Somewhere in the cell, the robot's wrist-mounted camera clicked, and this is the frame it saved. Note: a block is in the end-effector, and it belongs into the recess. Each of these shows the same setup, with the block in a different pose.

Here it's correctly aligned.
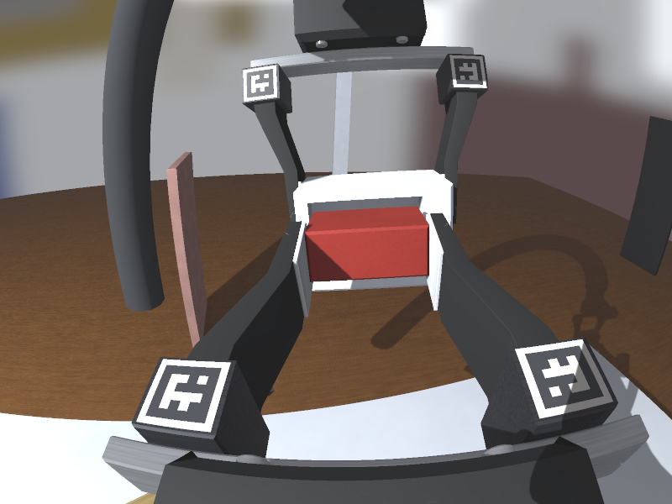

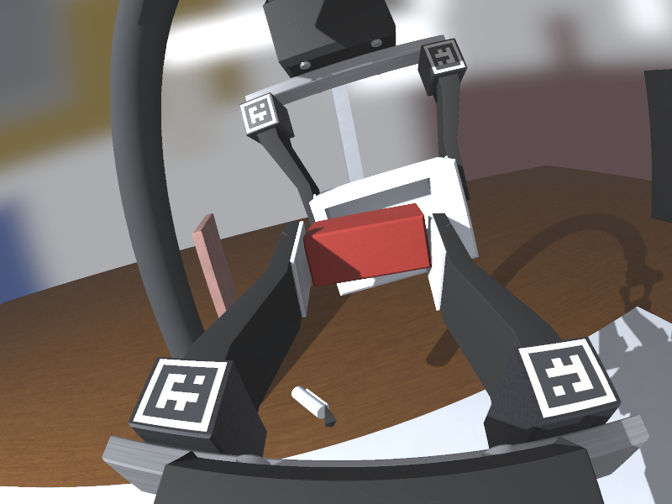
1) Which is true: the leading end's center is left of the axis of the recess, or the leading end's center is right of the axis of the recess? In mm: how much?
6.0 mm left
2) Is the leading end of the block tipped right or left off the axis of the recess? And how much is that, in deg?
1.3° right
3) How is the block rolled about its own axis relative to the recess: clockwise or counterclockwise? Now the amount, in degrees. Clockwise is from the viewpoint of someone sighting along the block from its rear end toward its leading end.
5.8° clockwise
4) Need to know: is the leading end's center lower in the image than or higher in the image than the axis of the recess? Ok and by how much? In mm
3.7 mm lower
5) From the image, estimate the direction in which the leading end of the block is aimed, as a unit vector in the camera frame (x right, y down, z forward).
[0.11, -0.27, 0.95]

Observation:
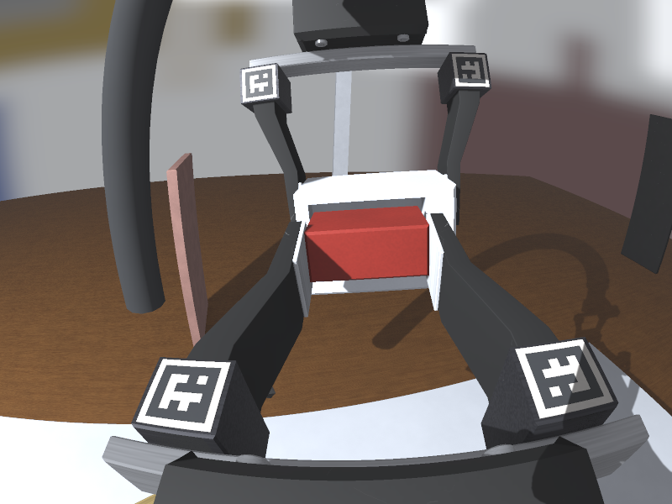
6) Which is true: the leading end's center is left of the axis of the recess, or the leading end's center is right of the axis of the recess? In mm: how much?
0.5 mm left
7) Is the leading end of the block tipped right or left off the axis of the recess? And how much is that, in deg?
0.3° right
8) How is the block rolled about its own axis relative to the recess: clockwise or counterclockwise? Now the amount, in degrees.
0.0°
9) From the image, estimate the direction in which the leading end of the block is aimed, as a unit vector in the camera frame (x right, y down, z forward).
[0.07, -0.35, 0.93]
